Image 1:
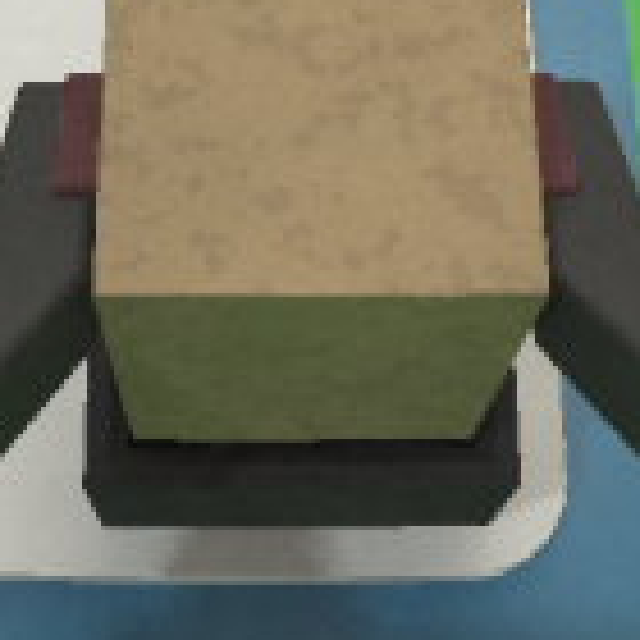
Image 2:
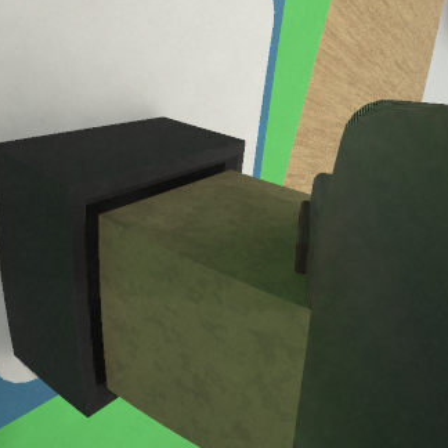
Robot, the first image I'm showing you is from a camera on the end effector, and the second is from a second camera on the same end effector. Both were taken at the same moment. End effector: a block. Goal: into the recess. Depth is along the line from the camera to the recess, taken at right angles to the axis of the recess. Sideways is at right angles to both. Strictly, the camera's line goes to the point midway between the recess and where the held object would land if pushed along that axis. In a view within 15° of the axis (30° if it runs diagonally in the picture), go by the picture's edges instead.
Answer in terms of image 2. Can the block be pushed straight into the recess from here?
Yes. It's lined up and straight, so slide it straight in.
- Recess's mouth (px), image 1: (300, 280)
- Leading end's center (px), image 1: (300, 282)
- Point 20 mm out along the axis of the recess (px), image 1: (306, 219)
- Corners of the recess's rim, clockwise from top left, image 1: (134, 125), (461, 125), (479, 444), (125, 446)
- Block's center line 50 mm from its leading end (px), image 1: (317, 99)
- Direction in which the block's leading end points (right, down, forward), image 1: [0.00, 0.47, 0.88]
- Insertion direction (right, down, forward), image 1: [0.00, 0.46, 0.89]
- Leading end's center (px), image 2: (168, 275)
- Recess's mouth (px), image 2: (168, 274)
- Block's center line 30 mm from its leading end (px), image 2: (296, 332)
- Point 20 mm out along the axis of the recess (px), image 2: (249, 312)
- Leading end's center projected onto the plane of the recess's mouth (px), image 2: (167, 274)
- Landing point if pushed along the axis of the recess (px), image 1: (300, 282)
